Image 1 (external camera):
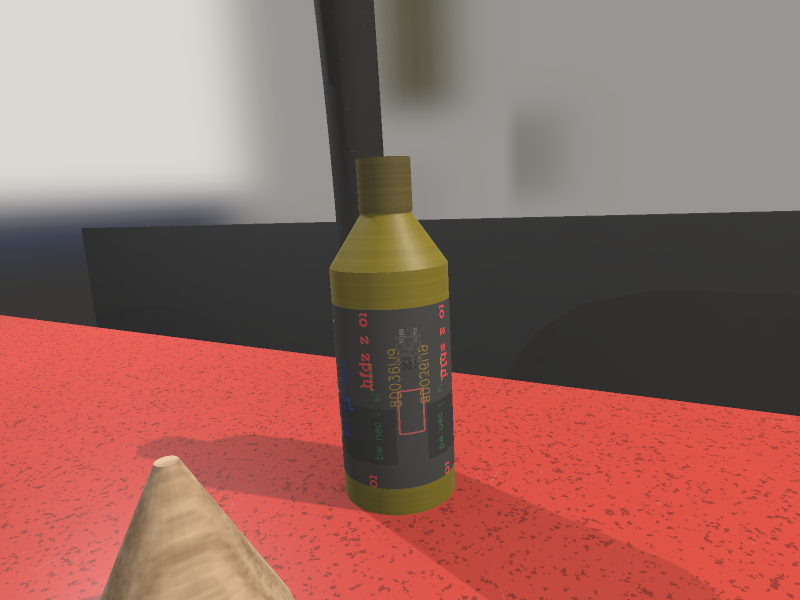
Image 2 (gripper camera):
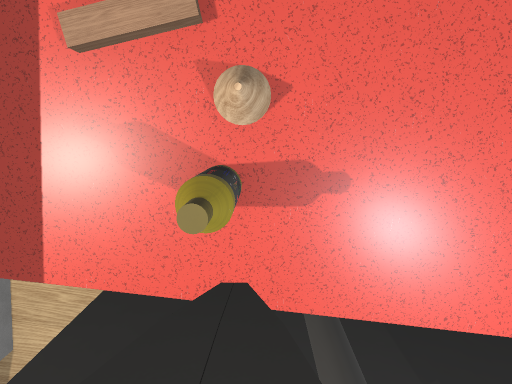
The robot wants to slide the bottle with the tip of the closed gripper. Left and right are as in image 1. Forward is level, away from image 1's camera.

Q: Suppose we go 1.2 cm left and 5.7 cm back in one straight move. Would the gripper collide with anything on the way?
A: No.
